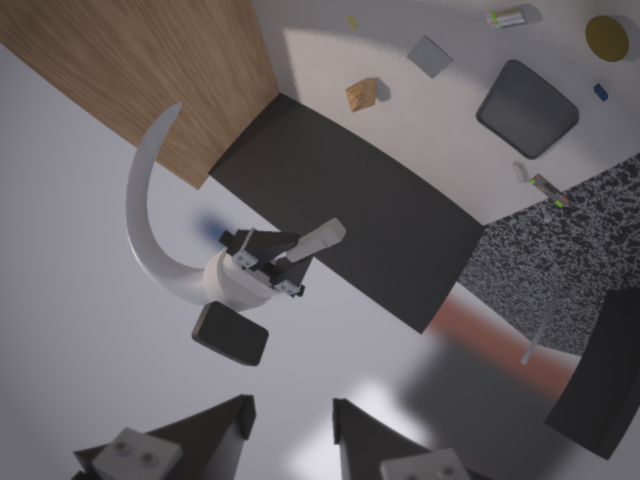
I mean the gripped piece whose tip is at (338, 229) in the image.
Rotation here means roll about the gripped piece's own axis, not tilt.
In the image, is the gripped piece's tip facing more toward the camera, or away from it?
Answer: toward
